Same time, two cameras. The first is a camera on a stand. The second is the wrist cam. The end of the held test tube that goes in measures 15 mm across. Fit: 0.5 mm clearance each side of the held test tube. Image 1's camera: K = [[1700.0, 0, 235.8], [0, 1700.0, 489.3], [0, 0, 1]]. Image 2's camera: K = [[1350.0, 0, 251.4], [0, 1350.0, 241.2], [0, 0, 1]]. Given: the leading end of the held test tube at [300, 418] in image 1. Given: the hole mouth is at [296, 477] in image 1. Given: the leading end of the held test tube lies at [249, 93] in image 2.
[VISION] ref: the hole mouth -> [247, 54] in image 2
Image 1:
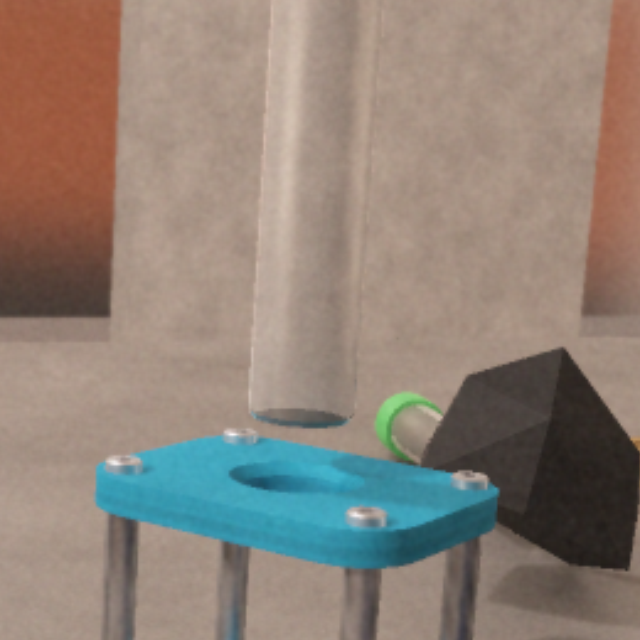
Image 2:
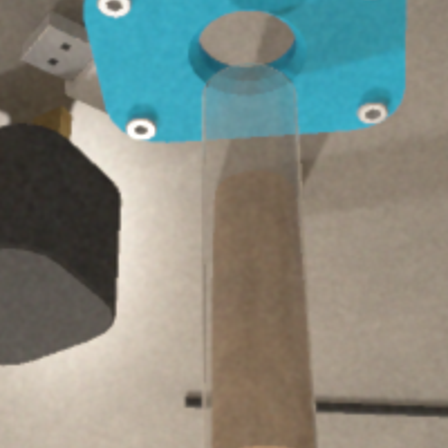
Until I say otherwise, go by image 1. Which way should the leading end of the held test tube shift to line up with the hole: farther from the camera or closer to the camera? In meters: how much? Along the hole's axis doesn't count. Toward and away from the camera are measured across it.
0.000 m
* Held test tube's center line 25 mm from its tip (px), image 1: [312, 239]
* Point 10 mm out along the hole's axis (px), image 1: [301, 408]
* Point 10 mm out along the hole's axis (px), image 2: [248, 99]
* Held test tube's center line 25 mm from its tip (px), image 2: [253, 217]
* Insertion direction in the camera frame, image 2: [-0.02, -0.80, 0.60]
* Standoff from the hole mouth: 0.009 m
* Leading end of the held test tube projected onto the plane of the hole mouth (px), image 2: [248, 54]
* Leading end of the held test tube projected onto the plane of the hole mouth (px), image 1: [297, 477]
